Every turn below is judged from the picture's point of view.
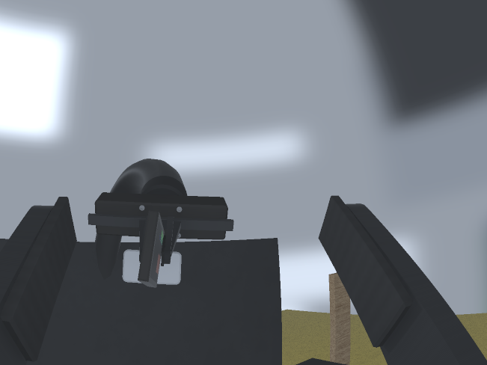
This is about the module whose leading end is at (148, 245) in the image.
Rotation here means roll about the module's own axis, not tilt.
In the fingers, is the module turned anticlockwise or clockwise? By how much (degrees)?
Clockwise, 5.3°
